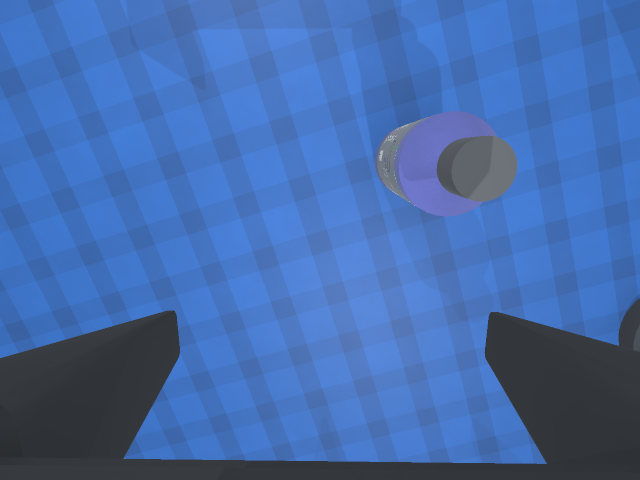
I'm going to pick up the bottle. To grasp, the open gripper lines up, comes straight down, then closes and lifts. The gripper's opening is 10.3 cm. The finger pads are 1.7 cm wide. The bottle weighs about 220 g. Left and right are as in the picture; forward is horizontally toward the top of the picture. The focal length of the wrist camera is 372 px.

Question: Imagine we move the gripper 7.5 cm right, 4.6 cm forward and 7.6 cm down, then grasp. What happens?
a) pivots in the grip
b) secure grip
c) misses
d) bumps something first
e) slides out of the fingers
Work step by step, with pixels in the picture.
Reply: Open fingertips: [377, 179] and [584, 179]
Their height above the table: 12.4 cm
Way in: clear.
The fingers overlap it by 2.6 cm from their tips.
Width at the pads: 3.2 cm
Once gripped, the pads press on it about 20° from head-on.
Weight: about 220 g
Center of mass: [429, 163], 0.7 cm horizontally from the middle of where it's gripped
The pads can hold that.
Answer: b

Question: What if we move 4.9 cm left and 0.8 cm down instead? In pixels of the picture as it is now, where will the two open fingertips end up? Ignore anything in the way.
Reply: [52, 320] and [338, 322]

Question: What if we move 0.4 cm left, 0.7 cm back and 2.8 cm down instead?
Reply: [197, 315] and [447, 316]

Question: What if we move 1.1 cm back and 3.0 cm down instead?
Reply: [209, 321] and [454, 323]

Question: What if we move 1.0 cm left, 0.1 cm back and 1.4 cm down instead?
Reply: [166, 318] and [442, 319]

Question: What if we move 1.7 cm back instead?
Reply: [182, 378] and [481, 380]

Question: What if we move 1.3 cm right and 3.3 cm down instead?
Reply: [240, 297] and [486, 298]

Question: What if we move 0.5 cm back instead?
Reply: [179, 347] and [484, 349]
